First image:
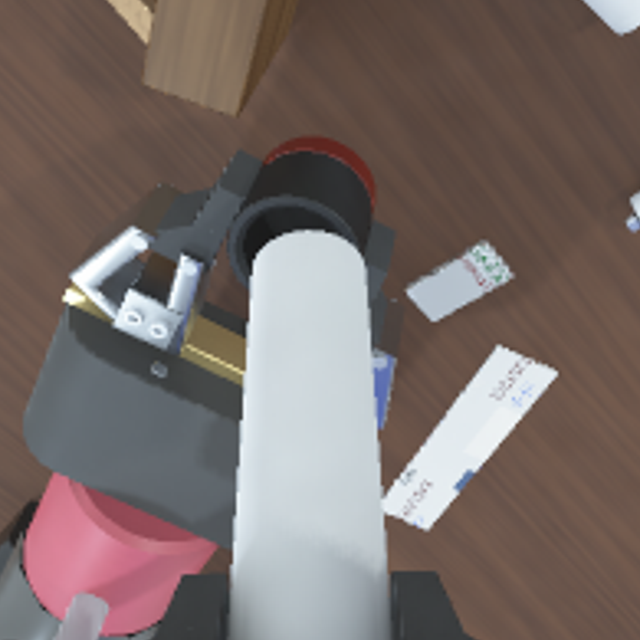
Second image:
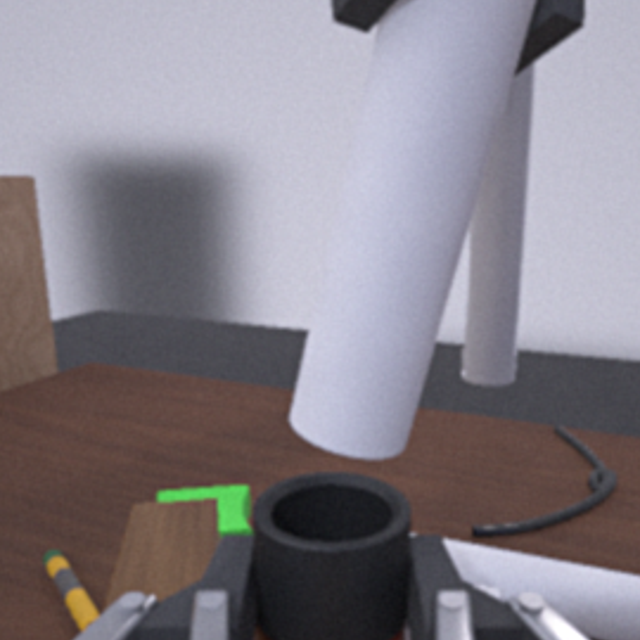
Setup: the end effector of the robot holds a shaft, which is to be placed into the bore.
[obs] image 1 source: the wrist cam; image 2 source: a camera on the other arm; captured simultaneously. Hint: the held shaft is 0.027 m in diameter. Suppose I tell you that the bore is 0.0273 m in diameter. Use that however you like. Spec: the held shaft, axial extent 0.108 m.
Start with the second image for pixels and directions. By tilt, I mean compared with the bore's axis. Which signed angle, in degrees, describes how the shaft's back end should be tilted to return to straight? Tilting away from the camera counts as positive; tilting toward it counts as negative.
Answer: +3°

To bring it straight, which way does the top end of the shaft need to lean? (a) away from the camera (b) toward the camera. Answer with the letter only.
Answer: a

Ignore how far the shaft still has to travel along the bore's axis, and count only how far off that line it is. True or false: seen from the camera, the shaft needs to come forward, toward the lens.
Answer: True

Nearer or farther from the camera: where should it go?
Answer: nearer

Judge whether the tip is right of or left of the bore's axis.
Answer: right

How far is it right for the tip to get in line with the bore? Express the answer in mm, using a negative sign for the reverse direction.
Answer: -3.6

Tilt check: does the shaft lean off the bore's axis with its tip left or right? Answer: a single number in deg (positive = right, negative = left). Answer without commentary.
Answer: -13

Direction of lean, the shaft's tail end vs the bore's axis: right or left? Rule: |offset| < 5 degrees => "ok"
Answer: right
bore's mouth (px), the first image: (293, 257)
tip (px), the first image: (309, 274)
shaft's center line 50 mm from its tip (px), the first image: (309, 447)
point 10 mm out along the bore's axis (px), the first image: (285, 278)
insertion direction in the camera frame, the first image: [0.15, -0.57, 0.80]
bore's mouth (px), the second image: (331, 504)
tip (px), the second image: (348, 428)
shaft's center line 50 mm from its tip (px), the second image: (404, 210)
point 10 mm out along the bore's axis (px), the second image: (331, 463)
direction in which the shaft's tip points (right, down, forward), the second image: [-0.22, 0.93, 0.30]
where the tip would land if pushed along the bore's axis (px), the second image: (347, 488)
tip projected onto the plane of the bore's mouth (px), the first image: (319, 241)
